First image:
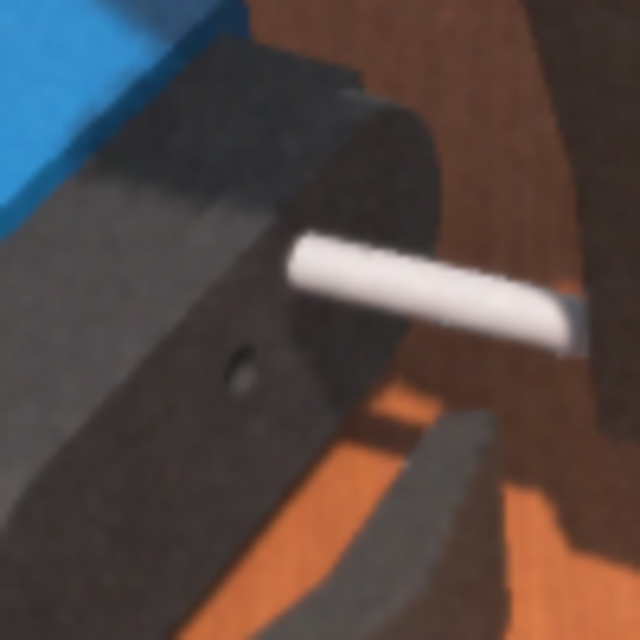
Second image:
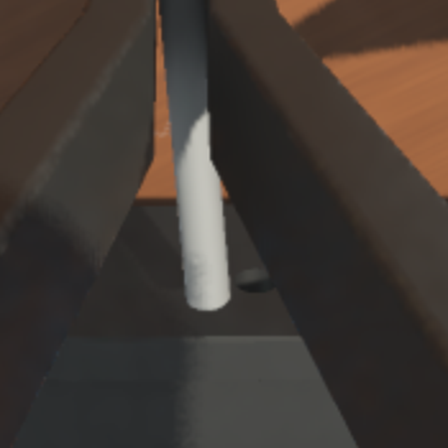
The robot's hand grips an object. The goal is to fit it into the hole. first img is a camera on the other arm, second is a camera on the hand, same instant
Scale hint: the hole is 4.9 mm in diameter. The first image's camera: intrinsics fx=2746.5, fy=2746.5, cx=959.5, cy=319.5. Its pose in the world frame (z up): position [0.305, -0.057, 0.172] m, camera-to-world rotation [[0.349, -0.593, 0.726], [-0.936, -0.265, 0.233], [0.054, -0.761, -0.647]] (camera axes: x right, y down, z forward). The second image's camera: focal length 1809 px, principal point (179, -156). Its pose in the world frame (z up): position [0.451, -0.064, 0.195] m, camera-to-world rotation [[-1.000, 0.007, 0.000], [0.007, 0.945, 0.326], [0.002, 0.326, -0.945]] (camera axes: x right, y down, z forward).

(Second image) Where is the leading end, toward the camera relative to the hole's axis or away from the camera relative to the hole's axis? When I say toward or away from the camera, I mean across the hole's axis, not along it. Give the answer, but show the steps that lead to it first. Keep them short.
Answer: The second image: leading end at (208, 299), hole at (255, 281)
The first image: leading end at (300, 261), hole at (240, 371)
Let g be the gap along the axis, d the offset away from the second image's camera, and s the offset to the right in the second image
s ≈ -5.1 mm
In the second image it looks -2.0 mm out along the axis: 0.84 g + 0.54 d + 0.01 s = -2.0
In the first image it looks -9.8 mm across the axis (down is positive): 0.7 d + 0.71 s = -9.8
Solving: g = 3.4 mm, d = -8.8 mm
Final answer: Toward

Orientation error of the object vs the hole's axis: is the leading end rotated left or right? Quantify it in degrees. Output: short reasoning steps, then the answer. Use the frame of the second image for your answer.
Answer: Leading end at (208, 299)
30 mm back along its center line: (185, 43)
If it were straight, that would be at (208, 43)
The difference has a component of 22.8 px left
At about 9.95 px/mm, that's 22.8 / 9.95 = 2.3 mm
Its back end leans asin(2.3 / 30) = 4° that way, so its leading end points right
Final answer: Right, 4°

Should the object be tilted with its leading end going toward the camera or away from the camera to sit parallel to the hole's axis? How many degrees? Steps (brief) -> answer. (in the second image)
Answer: If it were straight, the object would be seen about 57° from end-on
It's seen about 57° from end-on
Its back end leans 57 - 57 = 0°
Final answer: 0°
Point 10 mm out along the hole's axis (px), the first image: (349, 405)
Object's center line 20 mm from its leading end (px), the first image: (533, 316)
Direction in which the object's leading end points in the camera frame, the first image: [-0.96, -0.22, 0.17]
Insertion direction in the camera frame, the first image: [-0.94, -0.26, 0.23]
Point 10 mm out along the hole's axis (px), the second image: (256, 202)
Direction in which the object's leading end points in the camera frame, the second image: [0.08, 0.94, 0.32]
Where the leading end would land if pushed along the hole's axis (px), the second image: (208, 326)
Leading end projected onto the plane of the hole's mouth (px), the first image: (264, 250)
